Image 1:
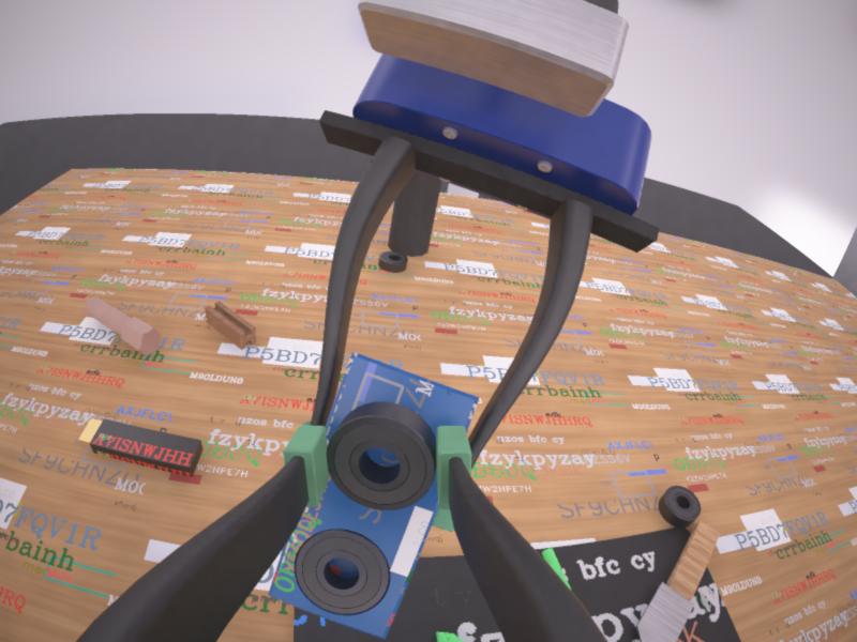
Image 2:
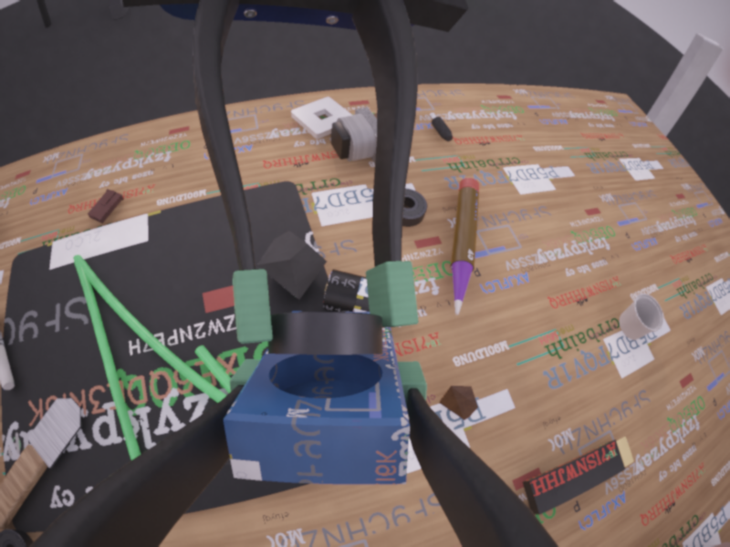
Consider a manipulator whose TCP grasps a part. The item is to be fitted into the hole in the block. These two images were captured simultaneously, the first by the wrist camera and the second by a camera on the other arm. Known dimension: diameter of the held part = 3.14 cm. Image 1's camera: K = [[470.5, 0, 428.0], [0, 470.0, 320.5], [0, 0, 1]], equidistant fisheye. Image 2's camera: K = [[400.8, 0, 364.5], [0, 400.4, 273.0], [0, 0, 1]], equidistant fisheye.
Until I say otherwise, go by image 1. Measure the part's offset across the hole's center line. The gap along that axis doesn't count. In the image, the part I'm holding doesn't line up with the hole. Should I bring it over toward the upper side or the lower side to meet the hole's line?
lower

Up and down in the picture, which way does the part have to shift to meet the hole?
Down

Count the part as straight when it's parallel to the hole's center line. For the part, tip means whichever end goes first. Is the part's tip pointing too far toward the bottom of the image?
No

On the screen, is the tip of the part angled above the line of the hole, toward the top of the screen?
Yes

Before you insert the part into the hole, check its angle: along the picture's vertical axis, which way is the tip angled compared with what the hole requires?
Up

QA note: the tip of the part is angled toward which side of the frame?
Right

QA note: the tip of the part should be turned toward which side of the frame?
Left
